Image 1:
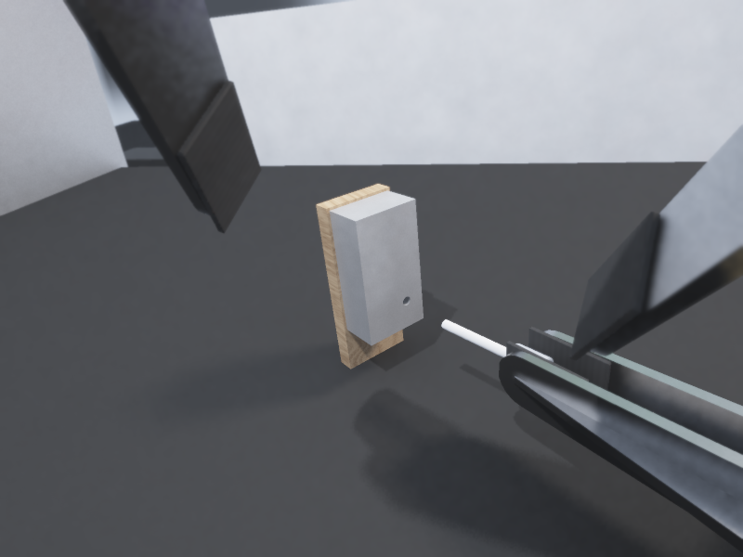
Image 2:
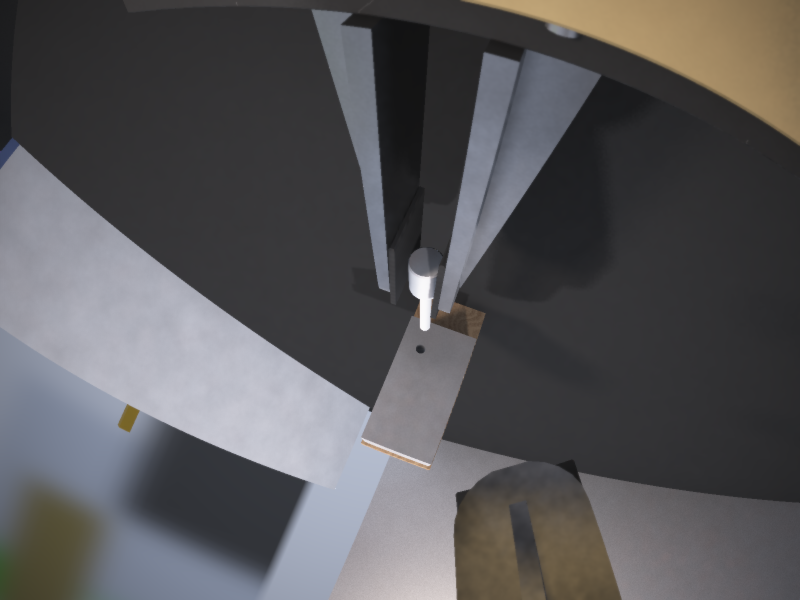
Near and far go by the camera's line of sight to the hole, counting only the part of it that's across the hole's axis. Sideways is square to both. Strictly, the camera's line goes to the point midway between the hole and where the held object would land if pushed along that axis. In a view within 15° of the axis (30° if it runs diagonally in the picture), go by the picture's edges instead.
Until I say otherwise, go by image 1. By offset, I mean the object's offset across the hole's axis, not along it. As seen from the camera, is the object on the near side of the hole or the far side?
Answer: far

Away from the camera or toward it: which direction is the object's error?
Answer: Away from the camera.

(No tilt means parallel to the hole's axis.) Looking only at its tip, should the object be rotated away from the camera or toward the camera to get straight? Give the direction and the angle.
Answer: Away from the camera, 2°

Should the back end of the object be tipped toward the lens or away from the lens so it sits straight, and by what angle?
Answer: Toward the lens, 2°

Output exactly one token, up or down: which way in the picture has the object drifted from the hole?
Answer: down

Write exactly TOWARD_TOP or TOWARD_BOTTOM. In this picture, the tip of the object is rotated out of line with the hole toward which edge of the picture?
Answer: TOWARD_BOTTOM
